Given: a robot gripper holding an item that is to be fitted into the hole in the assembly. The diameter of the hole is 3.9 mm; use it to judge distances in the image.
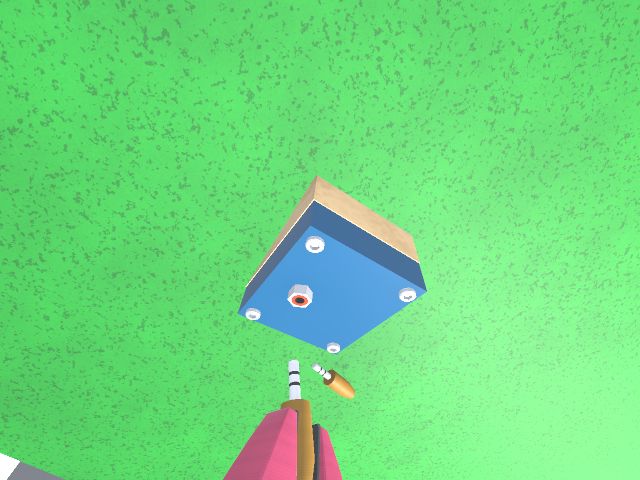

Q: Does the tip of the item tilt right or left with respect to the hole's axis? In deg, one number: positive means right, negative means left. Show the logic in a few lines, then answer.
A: Tip at [293, 361]
30 mm back along its center line: [298, 469]
If it were straight, that would be at [279, 468]
The difference has a component of 19.3 px right
At about 3.73 px/mm, that's 19.3 / 3.73 = 5.2 mm
Its rear end leans asin(5.2 / 30) = 10° that way, so its tip points left
Final answer: -10
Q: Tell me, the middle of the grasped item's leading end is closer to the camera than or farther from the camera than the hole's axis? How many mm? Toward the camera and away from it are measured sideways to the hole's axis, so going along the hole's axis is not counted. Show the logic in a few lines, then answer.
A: Tip at [293, 361], hole at [299, 300]
Gap along the axis ≈ 23.6 mm
Pushed straight in, it lands at [301, 305]
Its miss has a component of 5.0 px farther from the camera
Scale that way ≈ 1.55 px/mm
Offset = 5.0 / 1.55 = 3.2 mm
Final answer: farther, 3.2 mm
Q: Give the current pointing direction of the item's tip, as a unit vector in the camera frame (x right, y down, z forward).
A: [-0.11, -0.66, 0.74]
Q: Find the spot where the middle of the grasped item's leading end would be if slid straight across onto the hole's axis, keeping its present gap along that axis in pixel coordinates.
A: [291, 356]
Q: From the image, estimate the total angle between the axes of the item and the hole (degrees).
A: 10°
